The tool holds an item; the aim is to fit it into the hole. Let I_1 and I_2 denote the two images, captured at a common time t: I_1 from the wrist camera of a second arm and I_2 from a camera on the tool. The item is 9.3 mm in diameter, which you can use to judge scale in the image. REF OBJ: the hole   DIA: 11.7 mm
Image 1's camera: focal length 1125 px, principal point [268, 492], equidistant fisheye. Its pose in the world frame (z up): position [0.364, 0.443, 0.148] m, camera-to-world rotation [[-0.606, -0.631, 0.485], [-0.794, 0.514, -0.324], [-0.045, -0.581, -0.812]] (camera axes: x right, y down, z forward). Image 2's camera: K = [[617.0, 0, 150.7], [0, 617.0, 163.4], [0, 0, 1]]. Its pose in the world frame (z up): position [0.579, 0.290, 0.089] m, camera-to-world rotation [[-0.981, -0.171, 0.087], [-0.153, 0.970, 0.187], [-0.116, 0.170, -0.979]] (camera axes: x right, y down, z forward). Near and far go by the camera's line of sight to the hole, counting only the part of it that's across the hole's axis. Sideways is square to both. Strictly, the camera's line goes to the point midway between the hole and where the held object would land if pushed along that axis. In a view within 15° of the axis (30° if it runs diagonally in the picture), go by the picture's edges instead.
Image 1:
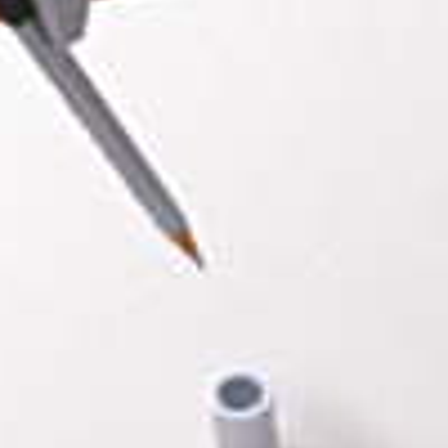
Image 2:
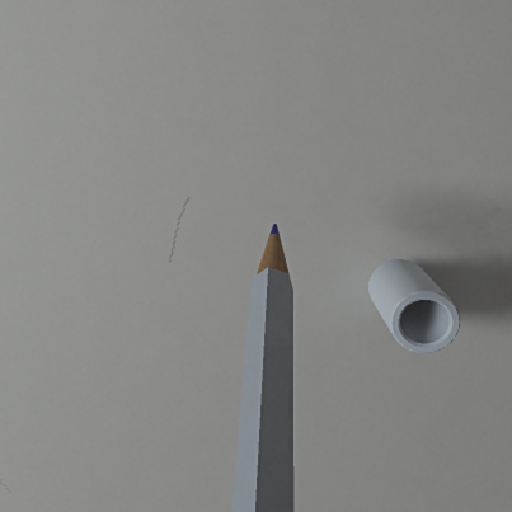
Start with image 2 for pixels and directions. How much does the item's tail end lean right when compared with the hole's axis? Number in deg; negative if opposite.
-14

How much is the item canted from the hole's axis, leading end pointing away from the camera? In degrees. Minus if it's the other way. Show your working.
Leading end at [275, 224]
50 mm back along its center line: [268, 386]
If it were straight, that would be at [299, 304]
The difference has a component of 68.0 px away from the camera
At about 5.58 px/mm, that's 68.0 / 5.58 = 12.2 mm
Its tail end leans asin(12.2 / 50) = 14° that way, so its leading end points towards the camera
=> -14

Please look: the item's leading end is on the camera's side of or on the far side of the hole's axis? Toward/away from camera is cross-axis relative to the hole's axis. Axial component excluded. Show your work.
Image 2: leading end at [275, 224], hole at [425, 322]
Image 1: leading end at [204, 270], hole at [240, 392]
Let g be the gap along the axis, d the offset away from image 2's camera, and s the offset to the right in image 2
s ≈ -19.7 mm
In image 2 it looks -36.5 mm out along the axis: 0.48 g + 0.87 d + 0.1 s = -36.5
In image 1 it looks 34.3 mm out along the axis: 0.65 g - 0.72 d - 0.23 s = 34.3
Solving: g = 1.1 mm, d = -40.3 mm
=> camera's side

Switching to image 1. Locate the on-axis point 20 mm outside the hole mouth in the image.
[235, 336]

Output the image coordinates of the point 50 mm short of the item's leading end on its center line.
[125, 157]

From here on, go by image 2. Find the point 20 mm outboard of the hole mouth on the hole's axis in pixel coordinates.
[454, 361]

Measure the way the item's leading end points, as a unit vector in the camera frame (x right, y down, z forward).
[0.19, -0.49, 0.85]

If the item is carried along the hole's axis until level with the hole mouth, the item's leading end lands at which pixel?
[274, 223]

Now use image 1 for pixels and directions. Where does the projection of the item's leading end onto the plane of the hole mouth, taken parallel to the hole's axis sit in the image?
[205, 273]
